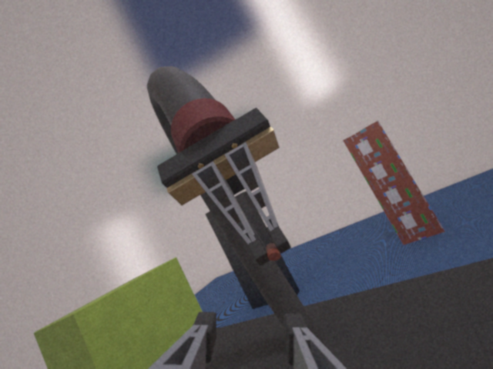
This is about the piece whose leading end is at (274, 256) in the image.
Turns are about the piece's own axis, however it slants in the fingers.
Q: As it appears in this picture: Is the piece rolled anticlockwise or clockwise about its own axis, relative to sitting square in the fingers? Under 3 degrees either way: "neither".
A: Clockwise
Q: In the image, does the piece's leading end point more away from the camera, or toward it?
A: Toward
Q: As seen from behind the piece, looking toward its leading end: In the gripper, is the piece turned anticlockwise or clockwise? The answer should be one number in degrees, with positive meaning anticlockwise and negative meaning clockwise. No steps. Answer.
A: 17
